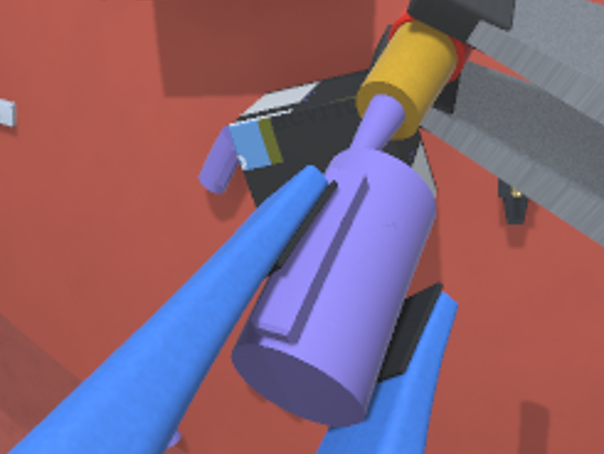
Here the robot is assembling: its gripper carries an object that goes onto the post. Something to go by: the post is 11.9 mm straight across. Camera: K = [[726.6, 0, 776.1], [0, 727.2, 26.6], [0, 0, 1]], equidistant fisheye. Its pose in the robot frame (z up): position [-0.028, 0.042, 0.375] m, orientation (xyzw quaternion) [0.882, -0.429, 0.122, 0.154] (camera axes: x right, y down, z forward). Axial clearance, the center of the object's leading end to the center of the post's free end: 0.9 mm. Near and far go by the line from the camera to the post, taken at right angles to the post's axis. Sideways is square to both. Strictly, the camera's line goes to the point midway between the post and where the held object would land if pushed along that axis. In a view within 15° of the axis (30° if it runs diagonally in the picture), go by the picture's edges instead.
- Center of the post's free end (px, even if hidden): (358, 158)
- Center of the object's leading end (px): (381, 192)
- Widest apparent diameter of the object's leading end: 118 px
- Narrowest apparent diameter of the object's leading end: 72 px
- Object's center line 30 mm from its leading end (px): (303, 370)
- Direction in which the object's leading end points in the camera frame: [-0.05, -0.52, 0.85]
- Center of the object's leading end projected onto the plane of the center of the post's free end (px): (384, 188)
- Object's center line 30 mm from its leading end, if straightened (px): (299, 365)
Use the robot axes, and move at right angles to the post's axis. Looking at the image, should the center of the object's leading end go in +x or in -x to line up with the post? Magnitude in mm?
+x, 2.0 mm
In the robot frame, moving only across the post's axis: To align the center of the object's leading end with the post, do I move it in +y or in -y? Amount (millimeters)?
+y, 5.3 mm
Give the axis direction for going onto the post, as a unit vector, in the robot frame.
[0.44, 0.00, -0.90]
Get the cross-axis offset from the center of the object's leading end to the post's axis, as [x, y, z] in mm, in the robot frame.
[2.0, 5.3, 1.0]
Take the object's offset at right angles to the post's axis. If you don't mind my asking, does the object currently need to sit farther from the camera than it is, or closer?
closer
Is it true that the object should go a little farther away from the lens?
No
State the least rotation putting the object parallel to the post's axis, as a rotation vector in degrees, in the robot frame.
[-1, 1, -1]
